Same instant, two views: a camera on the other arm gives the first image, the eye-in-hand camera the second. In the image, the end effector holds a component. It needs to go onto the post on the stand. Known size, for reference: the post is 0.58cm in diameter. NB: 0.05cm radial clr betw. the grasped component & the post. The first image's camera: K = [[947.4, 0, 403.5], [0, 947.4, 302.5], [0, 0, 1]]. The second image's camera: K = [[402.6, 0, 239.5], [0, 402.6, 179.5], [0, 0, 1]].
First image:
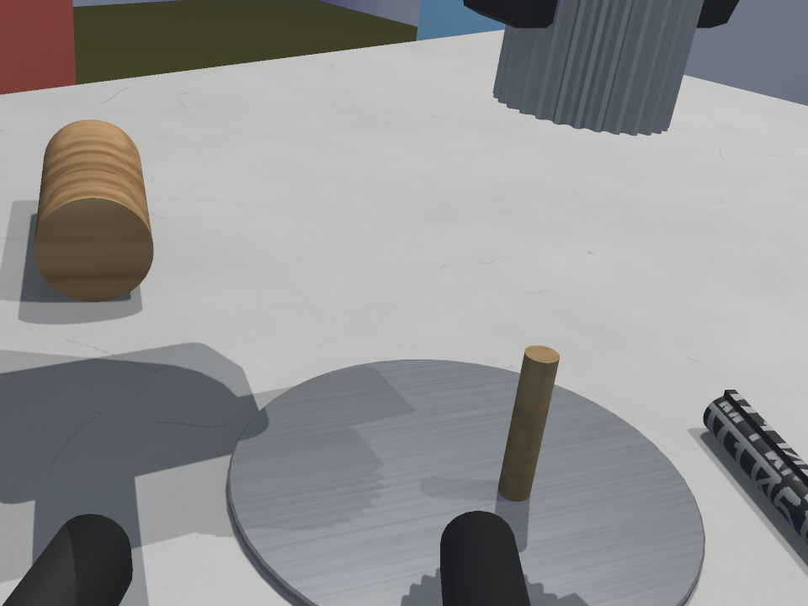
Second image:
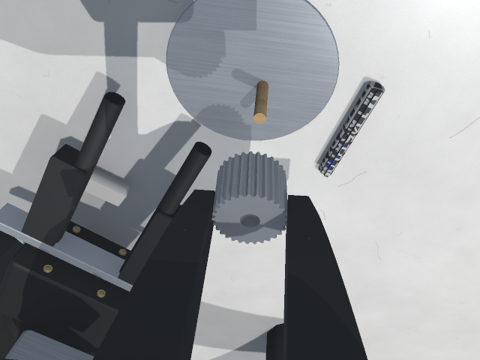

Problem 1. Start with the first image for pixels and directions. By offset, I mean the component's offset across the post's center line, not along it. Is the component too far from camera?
Yes
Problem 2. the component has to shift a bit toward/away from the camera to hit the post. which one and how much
toward, 0.6 mm
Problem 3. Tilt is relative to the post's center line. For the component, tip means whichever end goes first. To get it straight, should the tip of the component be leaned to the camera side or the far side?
Lean it 2° to the far side.
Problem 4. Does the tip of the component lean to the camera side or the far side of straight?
It leans to the camera side, by 2°.
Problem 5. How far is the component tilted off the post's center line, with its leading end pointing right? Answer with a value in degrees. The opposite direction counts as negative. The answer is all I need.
-2
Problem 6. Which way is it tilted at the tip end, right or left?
left
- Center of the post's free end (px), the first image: (542, 354)
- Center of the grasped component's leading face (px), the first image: (580, 109)
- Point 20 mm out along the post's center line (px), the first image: (565, 242)
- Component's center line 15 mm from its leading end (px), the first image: (604, 3)
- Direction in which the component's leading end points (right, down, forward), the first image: [-0.15, 0.89, 0.42]
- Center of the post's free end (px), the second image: (259, 118)
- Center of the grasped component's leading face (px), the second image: (251, 177)
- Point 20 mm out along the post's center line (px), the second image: (257, 146)
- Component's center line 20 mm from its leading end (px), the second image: (250, 218)
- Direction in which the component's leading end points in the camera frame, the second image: [0.05, -0.69, 0.72]
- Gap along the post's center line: 40.6 mm
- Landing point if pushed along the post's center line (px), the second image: (257, 115)
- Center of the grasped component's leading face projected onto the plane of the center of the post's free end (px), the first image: (531, 350)
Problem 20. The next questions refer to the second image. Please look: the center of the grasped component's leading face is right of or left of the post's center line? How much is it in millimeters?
Left, 1.0 mm
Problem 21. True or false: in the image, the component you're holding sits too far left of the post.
True
